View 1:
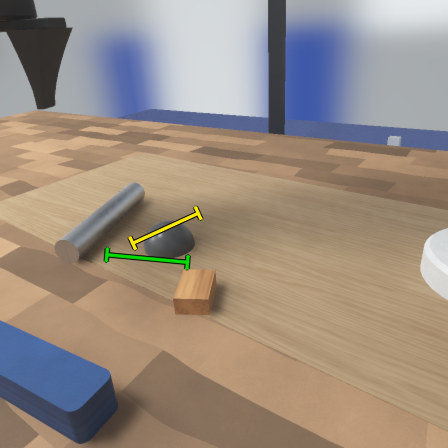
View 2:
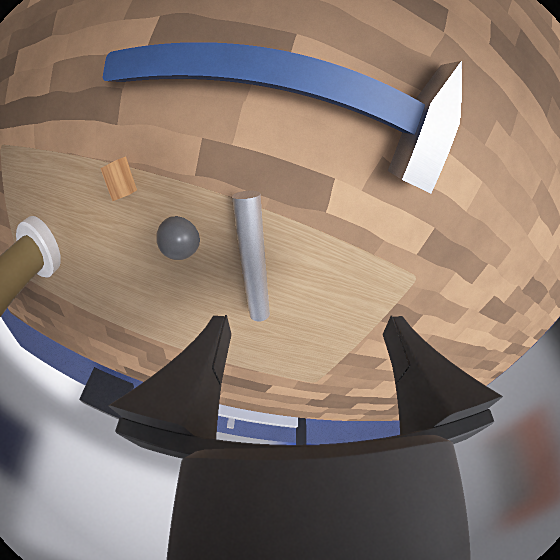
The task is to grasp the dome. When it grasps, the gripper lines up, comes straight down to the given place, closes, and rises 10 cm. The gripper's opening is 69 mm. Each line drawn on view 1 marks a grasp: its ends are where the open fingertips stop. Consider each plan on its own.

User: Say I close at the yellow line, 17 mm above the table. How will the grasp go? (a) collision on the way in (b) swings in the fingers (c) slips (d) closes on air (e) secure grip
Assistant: c

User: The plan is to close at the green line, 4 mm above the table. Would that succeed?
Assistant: No.
